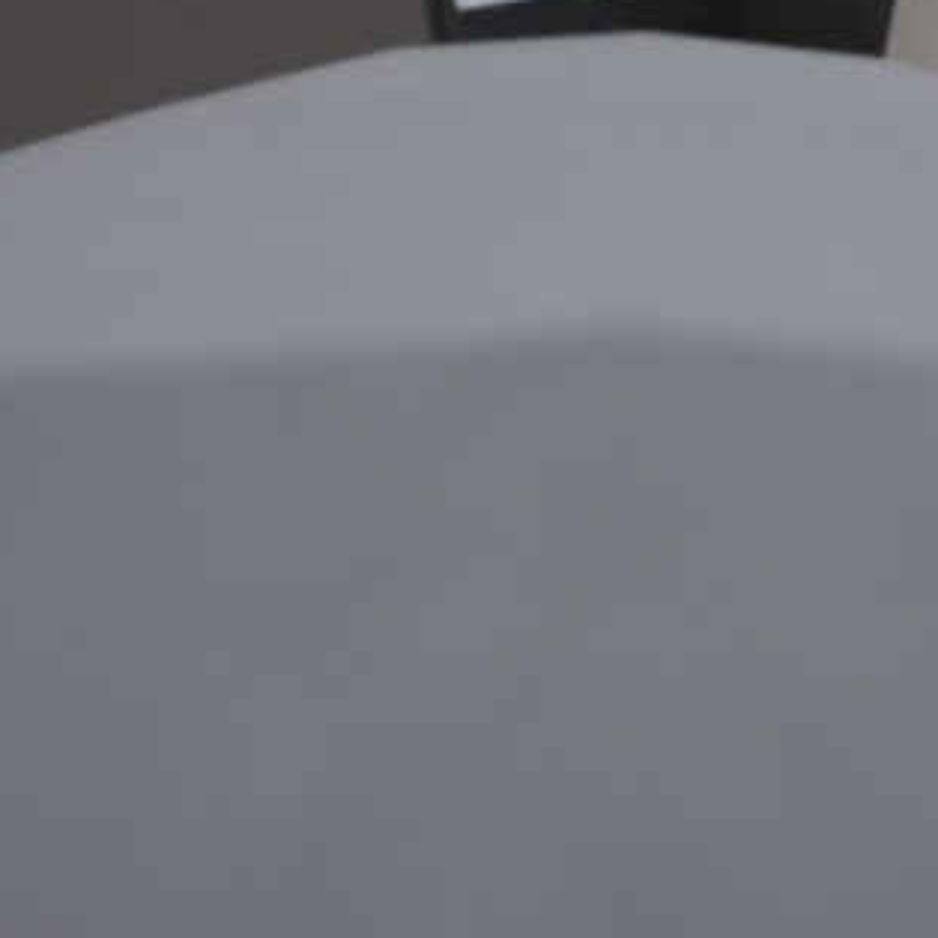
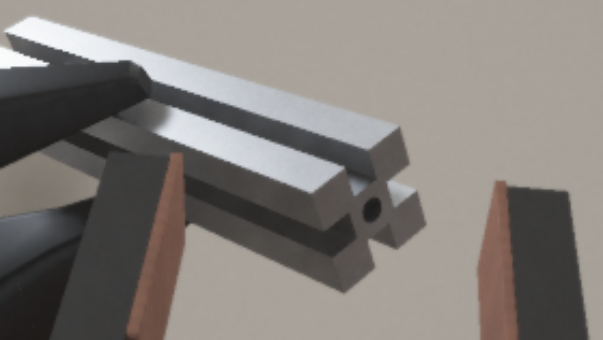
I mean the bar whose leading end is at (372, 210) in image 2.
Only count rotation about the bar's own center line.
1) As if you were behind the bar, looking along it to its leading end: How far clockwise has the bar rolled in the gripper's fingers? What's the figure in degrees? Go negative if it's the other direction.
-15
